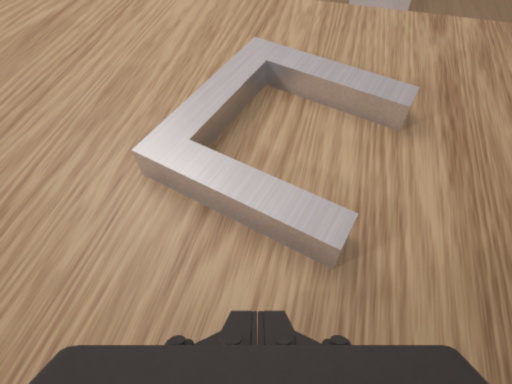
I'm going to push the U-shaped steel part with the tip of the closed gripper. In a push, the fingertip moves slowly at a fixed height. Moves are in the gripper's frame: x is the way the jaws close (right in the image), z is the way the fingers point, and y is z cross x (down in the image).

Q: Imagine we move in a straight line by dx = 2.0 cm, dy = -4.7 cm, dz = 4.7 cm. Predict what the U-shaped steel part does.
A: It slides, and turns counterclockwise by about 15° (seen from above).

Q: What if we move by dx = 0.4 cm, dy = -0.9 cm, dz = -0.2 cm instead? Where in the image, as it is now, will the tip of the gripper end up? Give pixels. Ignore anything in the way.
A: [269, 315]
